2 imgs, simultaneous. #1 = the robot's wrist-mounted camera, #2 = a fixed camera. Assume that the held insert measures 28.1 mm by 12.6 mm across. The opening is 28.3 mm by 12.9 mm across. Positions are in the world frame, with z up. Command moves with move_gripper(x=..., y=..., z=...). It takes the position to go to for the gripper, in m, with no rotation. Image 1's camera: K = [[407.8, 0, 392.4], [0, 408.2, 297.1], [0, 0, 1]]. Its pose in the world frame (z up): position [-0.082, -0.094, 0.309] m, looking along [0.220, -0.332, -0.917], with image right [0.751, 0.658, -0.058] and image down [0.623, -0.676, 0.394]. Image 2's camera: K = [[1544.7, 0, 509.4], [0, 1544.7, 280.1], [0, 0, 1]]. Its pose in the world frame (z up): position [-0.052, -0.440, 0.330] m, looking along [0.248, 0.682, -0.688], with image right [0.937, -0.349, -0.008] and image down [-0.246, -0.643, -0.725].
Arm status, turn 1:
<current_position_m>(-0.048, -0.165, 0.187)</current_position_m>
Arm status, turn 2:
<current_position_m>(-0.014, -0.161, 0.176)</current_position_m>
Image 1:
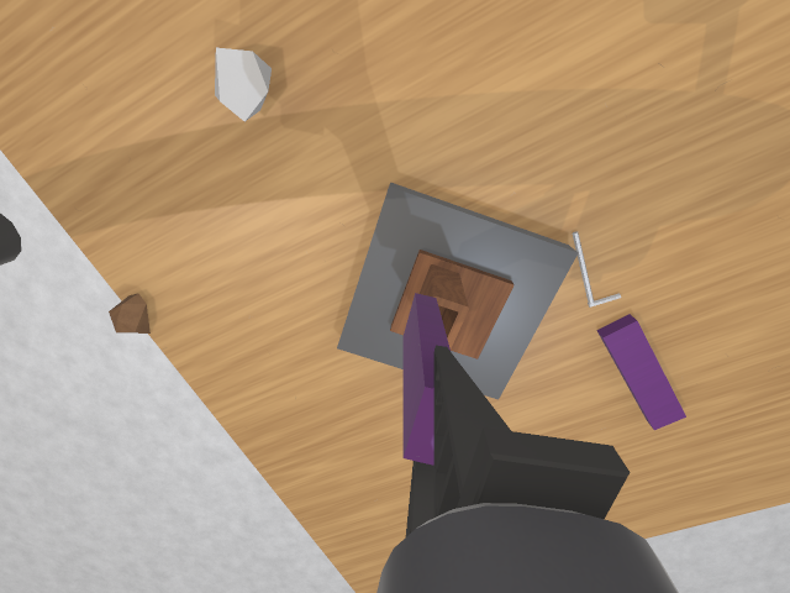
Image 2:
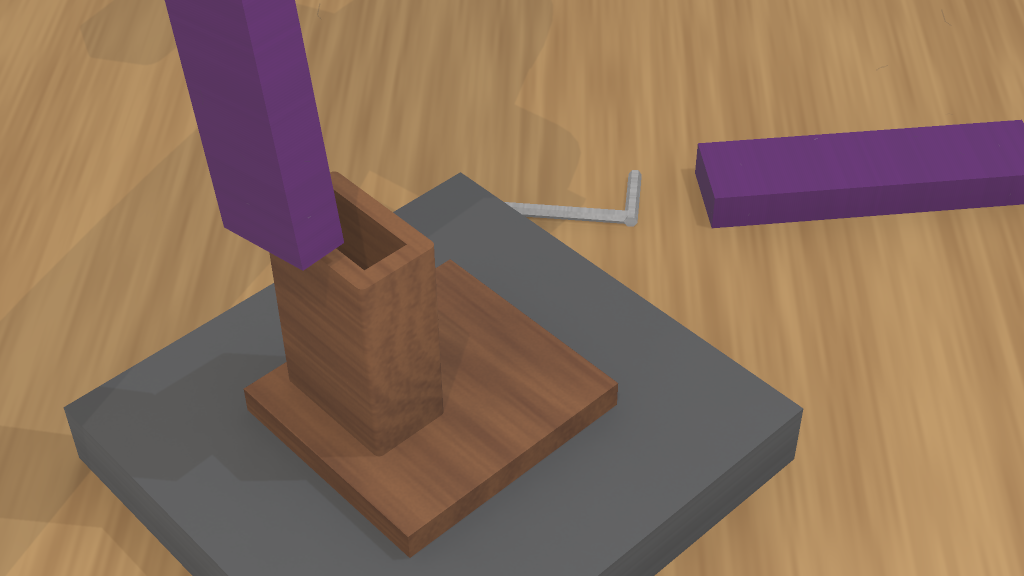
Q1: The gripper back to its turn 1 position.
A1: move_gripper(x=-0.048, y=-0.165, z=0.187)
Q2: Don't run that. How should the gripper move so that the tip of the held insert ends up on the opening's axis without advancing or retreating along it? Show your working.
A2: Now at (-0.014, -0.161, 0.176)
Move by (0.016, 0.002, 0.000)
x: -0.014 + 0.016 = 0.002
y: -0.161 + 0.002 = -0.159
z: 0.176 + 0.000 = 0.176
Answer: move_gripper(x=0.002, y=-0.159, z=0.176)
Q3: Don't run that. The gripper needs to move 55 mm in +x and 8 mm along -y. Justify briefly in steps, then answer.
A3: Now at (-0.014, -0.161, 0.176)
Move by (0.055, -0.008, 0.000)
x: -0.014 + 0.055 = 0.041
y: -0.161 - 0.008 = -0.169
z: 0.176 + 0.000 = 0.176
Answer: move_gripper(x=0.041, y=-0.169, z=0.176)
